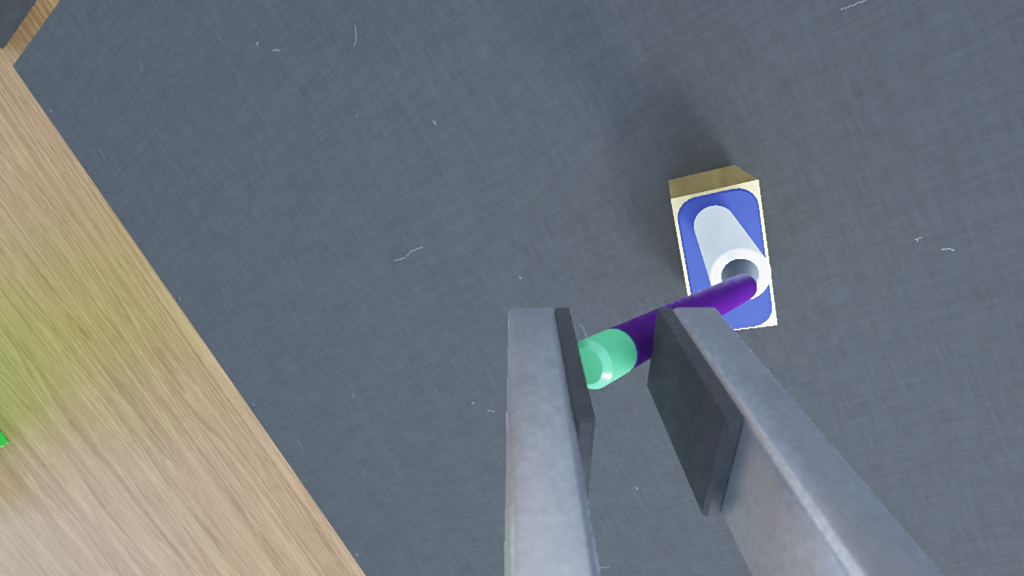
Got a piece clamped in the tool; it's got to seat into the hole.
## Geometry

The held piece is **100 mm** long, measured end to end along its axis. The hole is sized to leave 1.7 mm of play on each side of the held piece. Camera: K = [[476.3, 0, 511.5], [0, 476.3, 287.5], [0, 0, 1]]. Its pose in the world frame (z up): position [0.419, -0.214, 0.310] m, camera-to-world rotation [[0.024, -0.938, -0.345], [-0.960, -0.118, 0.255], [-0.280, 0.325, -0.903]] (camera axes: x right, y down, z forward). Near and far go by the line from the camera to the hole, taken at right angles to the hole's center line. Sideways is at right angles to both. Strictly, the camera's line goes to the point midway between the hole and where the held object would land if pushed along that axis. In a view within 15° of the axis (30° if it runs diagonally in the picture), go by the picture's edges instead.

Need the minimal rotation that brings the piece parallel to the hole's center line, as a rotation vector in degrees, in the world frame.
[24, -7, 0]
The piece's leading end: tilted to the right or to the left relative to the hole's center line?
right
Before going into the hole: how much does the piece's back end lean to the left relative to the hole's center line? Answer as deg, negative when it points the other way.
+16
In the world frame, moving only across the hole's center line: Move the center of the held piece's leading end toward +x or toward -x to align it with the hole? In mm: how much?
0.5 mm +x
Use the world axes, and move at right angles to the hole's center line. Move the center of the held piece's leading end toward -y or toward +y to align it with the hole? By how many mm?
4.7 mm +y
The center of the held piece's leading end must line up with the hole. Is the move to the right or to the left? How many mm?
3.5 mm left
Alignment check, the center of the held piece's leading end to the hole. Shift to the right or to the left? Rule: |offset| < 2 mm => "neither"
left
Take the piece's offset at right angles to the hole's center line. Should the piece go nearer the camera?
Yes
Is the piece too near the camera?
No
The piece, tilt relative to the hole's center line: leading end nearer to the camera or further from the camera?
further
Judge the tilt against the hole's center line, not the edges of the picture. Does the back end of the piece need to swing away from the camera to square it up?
Yes
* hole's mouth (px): (740, 275)
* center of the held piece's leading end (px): (756, 280)
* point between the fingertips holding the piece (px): (609, 347)
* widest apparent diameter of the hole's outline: 39 px
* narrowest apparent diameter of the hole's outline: 33 px
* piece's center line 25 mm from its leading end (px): (733, 292)
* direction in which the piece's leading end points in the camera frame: [0.64, -0.14, 0.75]
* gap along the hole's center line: 1.4 mm
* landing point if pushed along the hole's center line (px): (755, 278)
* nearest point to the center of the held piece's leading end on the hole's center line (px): (740, 277)
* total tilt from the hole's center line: 25°
